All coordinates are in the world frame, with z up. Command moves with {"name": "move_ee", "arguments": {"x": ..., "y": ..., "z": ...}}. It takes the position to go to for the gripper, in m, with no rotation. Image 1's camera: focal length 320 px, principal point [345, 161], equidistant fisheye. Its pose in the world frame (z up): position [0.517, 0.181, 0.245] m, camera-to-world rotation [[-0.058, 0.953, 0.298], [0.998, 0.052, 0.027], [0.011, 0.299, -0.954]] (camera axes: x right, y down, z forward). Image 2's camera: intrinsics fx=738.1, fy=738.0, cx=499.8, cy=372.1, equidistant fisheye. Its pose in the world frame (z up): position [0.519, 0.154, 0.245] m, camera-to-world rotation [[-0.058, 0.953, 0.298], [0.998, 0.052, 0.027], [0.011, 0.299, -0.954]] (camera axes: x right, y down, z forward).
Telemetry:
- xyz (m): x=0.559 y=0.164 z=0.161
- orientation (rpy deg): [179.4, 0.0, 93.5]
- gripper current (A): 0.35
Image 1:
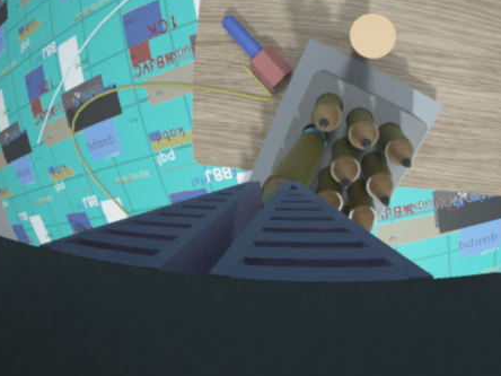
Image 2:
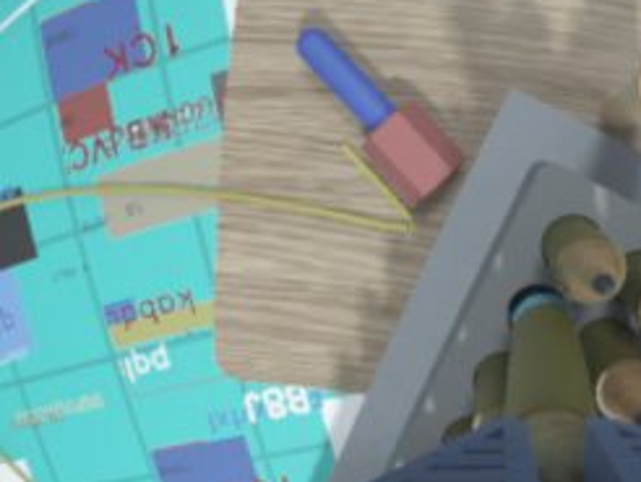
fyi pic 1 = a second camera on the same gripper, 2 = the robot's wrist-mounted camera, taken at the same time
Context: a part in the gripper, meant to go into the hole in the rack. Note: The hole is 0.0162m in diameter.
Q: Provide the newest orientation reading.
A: [179.4, 0.0, 93.5]
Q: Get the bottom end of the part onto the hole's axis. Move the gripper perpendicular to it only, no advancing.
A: {"name": "move_ee", "arguments": {"x": 0.560, "y": 0.163, "z": 0.161}}
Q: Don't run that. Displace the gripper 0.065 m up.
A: {"name": "move_ee", "arguments": {"x": 0.559, "y": 0.164, "z": 0.226}}
